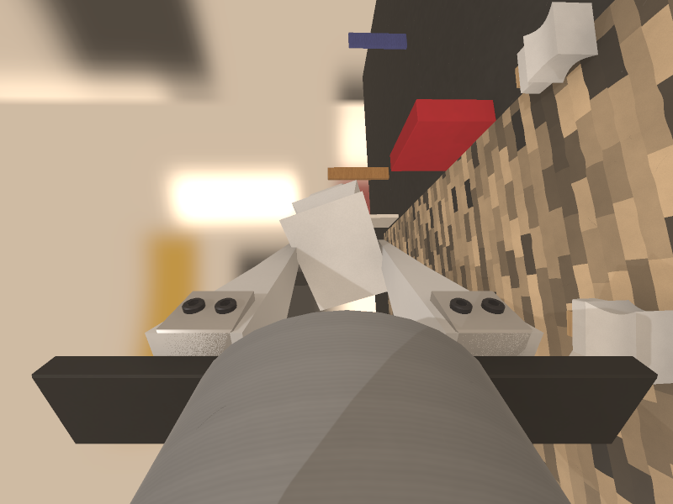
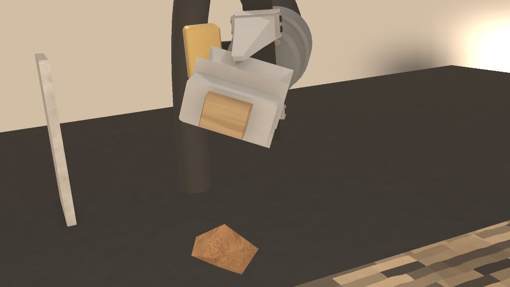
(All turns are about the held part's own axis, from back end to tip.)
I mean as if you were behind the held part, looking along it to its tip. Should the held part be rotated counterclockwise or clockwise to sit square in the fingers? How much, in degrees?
19 degrees clockwise
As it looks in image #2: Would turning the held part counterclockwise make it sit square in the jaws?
Yes
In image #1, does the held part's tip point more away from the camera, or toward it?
Away
